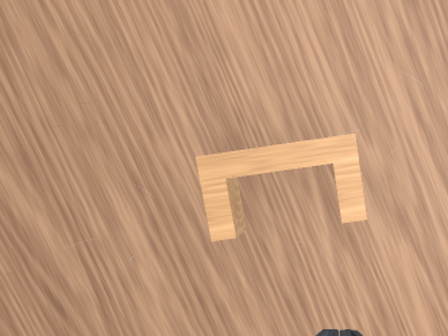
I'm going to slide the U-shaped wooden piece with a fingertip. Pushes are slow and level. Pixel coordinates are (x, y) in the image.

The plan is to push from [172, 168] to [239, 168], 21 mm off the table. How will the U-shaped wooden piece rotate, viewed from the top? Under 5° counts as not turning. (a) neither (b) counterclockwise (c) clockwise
a
